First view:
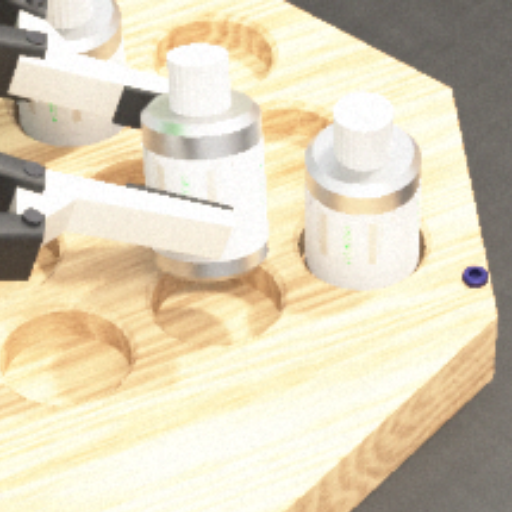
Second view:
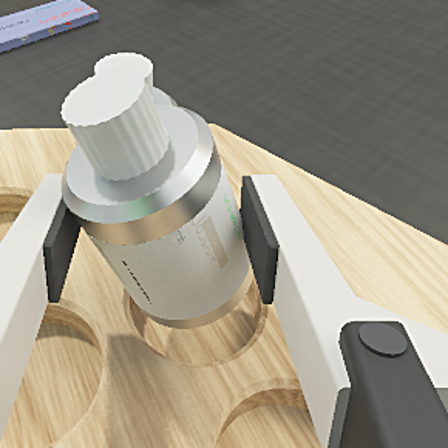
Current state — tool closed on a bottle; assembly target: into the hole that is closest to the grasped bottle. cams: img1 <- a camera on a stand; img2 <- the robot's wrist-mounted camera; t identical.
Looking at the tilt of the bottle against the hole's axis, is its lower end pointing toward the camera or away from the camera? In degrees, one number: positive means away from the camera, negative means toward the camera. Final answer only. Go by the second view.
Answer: 3
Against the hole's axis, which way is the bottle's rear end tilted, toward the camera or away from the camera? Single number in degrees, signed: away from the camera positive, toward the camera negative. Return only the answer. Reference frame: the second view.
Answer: -3
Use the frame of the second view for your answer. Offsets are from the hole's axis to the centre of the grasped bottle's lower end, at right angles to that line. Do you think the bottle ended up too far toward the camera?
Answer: Yes
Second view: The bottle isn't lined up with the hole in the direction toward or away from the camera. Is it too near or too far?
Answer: Too near
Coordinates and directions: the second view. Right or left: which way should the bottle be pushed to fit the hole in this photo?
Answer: It should be pushed to the right.
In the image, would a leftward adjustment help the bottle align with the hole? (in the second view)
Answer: No
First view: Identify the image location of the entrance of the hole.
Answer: [216, 296]
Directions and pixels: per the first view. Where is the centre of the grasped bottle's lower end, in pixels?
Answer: [210, 260]
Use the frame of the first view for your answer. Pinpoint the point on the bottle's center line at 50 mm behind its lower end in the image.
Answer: [197, 58]
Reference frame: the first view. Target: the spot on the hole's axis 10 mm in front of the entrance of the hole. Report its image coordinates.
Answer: [214, 265]
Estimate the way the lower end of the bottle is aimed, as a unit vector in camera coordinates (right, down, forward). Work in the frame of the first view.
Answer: [0.03, 0.83, 0.56]
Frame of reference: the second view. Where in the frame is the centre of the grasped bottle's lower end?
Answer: [193, 272]
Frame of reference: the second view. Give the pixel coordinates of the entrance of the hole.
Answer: [195, 295]
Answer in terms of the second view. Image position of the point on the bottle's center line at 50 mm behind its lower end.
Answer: [104, 99]
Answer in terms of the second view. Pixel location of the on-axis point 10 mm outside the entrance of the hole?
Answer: [197, 271]
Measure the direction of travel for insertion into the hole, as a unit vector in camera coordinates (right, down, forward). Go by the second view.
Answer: [0.00, 0.75, 0.66]
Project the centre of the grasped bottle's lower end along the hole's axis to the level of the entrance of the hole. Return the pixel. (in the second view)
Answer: [191, 299]
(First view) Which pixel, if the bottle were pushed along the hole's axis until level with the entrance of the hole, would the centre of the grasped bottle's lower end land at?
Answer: [212, 293]
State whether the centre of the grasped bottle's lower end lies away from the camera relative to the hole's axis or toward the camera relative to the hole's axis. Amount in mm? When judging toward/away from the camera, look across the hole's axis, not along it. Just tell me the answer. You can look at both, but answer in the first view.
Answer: Away, 1 mm
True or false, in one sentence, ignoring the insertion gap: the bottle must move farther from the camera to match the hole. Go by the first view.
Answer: False, it must not move farther from the camera.
